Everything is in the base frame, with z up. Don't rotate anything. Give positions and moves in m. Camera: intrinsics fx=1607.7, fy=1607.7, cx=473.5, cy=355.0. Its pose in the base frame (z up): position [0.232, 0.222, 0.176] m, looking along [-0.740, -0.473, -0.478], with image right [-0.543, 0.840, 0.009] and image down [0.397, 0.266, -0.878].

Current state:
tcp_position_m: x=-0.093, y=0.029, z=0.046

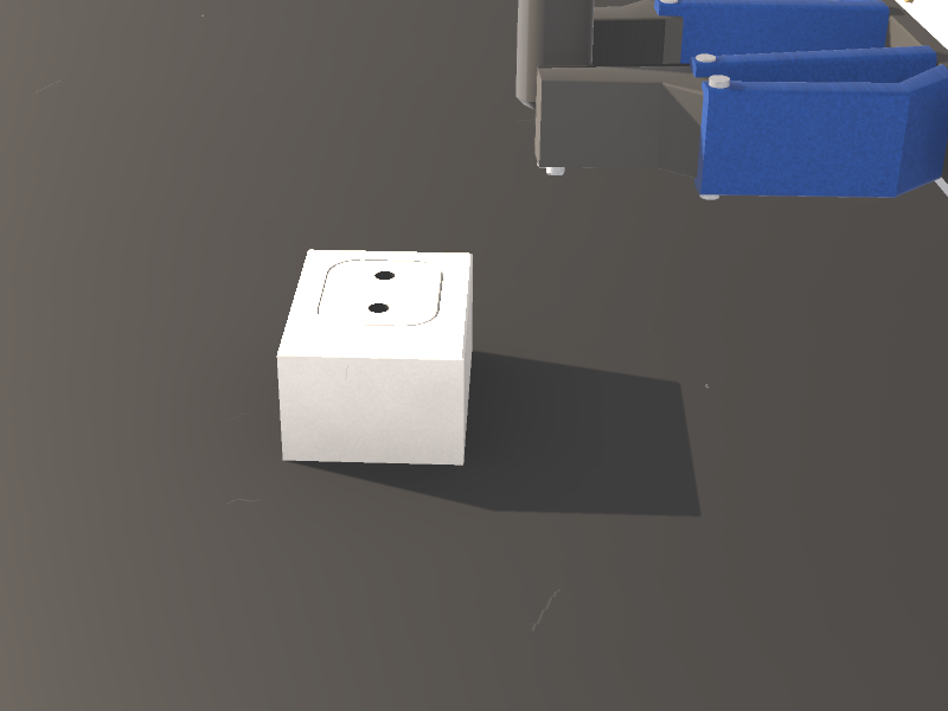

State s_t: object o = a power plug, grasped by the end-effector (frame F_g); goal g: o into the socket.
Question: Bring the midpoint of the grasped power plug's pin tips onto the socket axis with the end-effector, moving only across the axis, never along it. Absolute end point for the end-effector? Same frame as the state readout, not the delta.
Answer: x=-0.073, y=-0.008, z=0.046
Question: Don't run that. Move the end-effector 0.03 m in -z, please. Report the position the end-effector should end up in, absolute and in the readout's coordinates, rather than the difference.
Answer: x=-0.093, y=0.029, z=0.016
